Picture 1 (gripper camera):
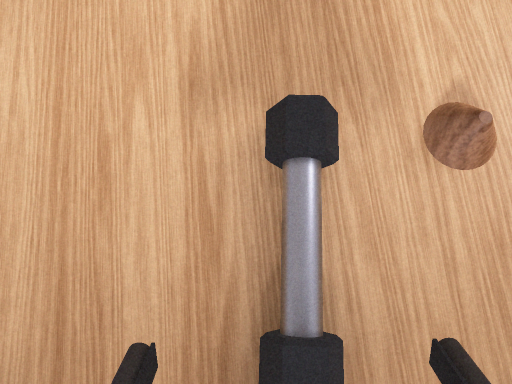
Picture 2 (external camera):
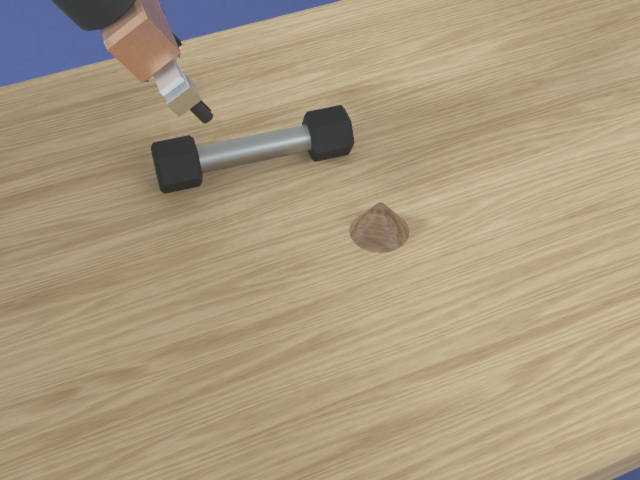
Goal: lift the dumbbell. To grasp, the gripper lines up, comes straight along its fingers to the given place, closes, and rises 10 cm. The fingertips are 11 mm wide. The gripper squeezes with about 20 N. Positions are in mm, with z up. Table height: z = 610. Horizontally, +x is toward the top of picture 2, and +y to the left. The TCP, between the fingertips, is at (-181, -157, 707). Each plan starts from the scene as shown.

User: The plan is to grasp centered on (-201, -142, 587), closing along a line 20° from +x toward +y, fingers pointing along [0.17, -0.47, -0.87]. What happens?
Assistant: A finger hits the table on the way in.

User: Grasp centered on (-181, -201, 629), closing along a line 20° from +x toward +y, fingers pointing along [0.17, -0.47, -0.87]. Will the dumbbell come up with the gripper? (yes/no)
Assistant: yes

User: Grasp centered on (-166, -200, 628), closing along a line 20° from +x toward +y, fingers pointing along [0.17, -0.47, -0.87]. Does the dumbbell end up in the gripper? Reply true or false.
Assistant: true

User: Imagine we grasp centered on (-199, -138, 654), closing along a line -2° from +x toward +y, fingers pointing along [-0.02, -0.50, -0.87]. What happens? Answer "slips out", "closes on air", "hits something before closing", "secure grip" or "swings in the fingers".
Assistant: closes on air

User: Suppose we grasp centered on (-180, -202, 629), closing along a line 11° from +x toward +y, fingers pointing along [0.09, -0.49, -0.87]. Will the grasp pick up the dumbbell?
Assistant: Yes.

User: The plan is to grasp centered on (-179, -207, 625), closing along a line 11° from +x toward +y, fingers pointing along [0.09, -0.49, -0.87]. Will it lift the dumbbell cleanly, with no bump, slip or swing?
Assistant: Yes.
